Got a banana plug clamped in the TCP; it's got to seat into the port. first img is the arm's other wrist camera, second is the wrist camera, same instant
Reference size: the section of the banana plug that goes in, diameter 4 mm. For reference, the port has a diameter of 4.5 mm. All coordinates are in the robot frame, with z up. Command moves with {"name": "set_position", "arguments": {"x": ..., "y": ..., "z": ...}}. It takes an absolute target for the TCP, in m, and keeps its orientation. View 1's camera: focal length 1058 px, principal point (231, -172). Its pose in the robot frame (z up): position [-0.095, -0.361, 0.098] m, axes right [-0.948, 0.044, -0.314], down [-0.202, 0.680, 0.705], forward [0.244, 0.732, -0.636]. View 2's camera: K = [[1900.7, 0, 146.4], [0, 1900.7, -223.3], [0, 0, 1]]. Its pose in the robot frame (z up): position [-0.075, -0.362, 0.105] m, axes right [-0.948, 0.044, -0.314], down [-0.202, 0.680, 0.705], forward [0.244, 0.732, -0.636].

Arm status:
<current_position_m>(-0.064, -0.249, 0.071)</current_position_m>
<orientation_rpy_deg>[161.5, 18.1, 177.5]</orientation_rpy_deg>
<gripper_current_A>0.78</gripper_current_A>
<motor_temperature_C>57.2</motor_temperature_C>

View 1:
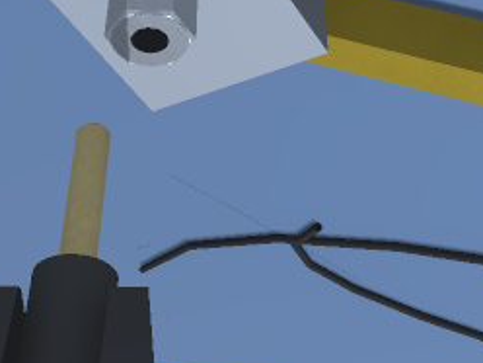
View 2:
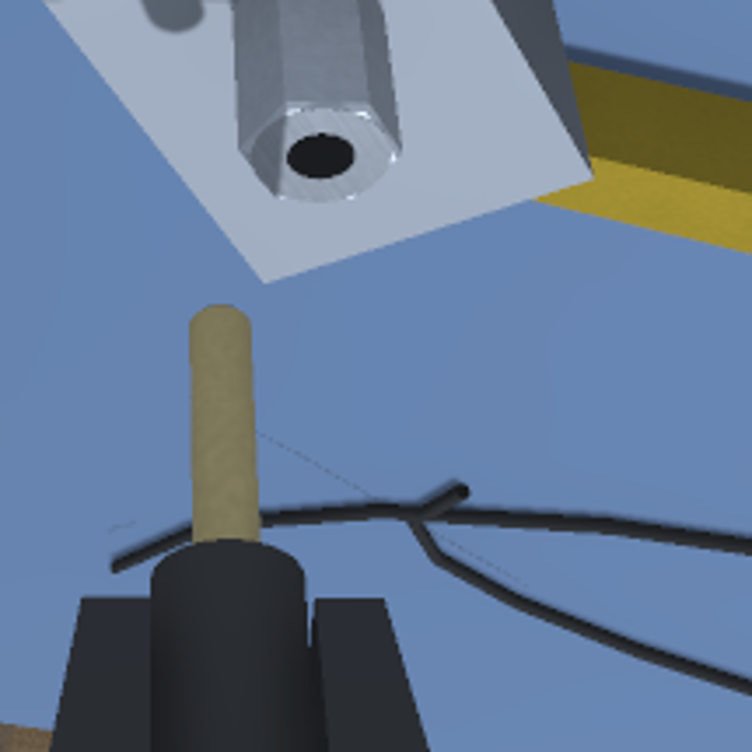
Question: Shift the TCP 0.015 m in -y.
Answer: {"name": "set_position", "arguments": {"x": -0.064, "y": -0.264, "z": 0.071}}
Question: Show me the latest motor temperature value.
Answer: 57.2 C
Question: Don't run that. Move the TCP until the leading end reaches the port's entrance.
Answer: {"name": "set_position", "arguments": {"x": -0.068, "y": -0.256, "z": 0.062}}
